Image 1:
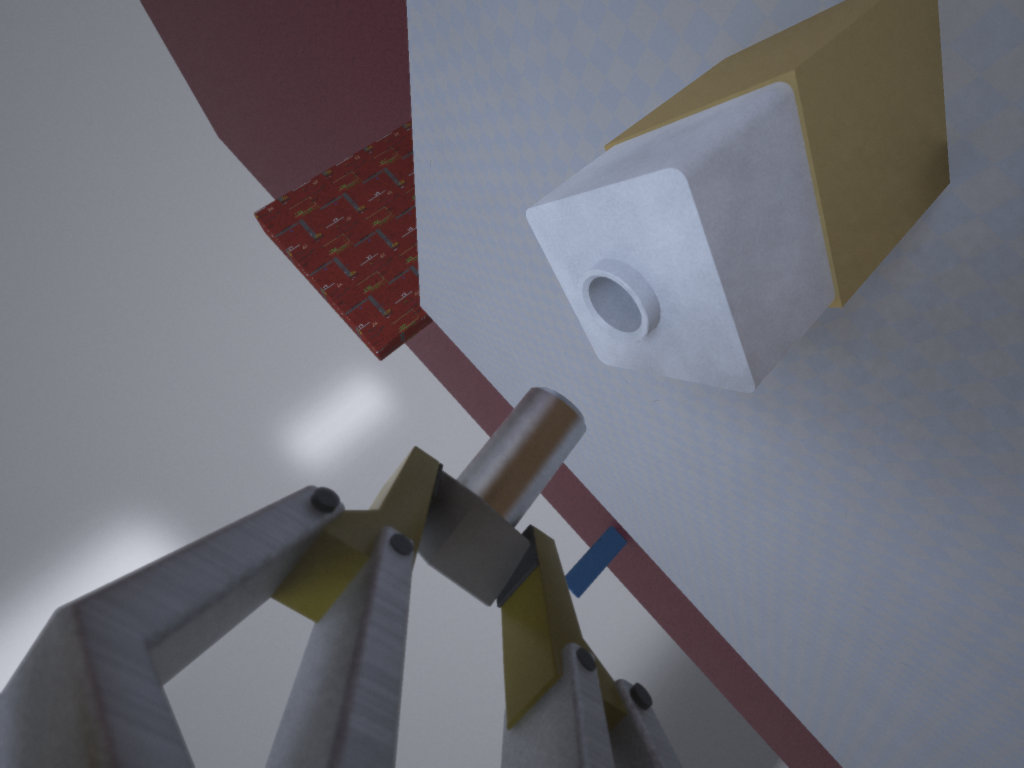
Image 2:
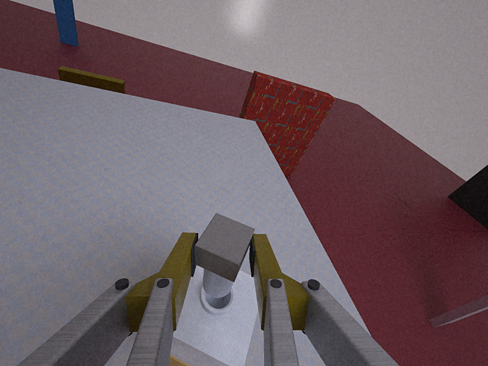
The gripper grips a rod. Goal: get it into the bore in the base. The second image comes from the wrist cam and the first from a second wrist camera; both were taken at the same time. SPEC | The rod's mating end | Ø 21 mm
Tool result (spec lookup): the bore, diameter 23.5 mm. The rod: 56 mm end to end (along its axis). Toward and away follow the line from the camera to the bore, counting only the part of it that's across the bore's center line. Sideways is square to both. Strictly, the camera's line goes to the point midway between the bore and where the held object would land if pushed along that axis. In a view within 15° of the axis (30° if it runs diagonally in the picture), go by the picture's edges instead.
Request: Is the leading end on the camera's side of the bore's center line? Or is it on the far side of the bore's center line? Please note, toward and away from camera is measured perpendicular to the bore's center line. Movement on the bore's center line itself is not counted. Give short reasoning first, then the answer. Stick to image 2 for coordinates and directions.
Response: Image 2: leading end at (217, 283), bore at (218, 293)
Image 1: leading end at (561, 405), bore at (611, 308)
Let g be the gap along the axis, d the offset away from image 2's camera, and s the offset to the right in image 2
s ≈ -4.6 mm
In image 2 it looks 4.9 mm out along the axis: 0.44 g + 0.9 d + 0.02 s = 4.9
In image 1 it looks 29.9 mm out along the axis: 0.84 g + 0.44 d - 0.3 s = 29.9
Solving: g = 41.7 mm, d = -14.9 mm
=> camera's side
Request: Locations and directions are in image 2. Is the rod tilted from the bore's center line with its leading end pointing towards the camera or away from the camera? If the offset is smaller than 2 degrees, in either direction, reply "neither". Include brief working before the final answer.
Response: Leading end at (217, 283)
50 mm back along its center line: (225, 242)
If it were straight, that would be at (238, 243)
The difference has a component of 5.2 px towards the camera
At about 1.46 px/mm, that's 5.2 / 1.46 = 3.6 mm
Its tail end leans asin(3.6 / 50) = 4° that way, so its leading end points away from the camera
=> away
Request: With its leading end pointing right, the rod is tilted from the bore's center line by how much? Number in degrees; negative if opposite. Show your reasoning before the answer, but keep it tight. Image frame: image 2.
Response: Leading end at (217, 283)
50 mm back along its center line: (225, 242)
If it were straight, that would be at (238, 243)
The difference has a component of 11.5 px left
At about 1.78 px/mm, that's 11.5 / 1.78 = 6.5 mm
Its tail end leans asin(6.5 / 50) = 7° that way, so its leading end points right
=> 7
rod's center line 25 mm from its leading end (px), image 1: (510, 471)
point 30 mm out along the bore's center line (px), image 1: (551, 361)
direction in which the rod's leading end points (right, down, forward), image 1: [0.61, -0.74, 0.28]
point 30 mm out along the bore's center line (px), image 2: (227, 277)
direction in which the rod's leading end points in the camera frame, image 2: [-0.17, 0.75, 0.64]
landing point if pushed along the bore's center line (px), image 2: (205, 306)
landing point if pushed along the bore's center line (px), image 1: (647, 324)
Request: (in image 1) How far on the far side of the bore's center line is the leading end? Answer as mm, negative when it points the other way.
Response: -9.0
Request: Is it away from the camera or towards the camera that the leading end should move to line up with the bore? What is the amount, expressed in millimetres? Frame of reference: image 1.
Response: 9.0 mm away
